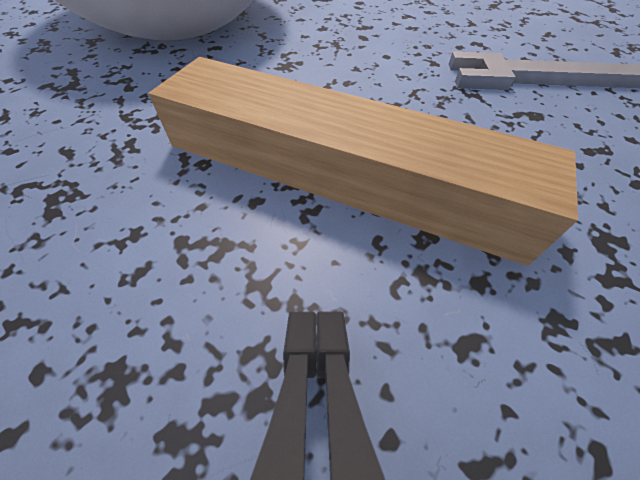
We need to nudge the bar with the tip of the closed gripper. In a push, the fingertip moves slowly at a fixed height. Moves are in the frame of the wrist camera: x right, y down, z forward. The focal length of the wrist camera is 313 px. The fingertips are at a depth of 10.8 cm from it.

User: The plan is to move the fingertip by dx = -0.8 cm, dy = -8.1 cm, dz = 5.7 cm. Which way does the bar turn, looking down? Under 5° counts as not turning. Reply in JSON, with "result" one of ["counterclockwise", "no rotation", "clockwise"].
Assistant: {"result": "clockwise"}

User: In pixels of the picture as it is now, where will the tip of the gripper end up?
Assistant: (302, 141)

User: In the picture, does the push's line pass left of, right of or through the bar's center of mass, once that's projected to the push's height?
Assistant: Left of it
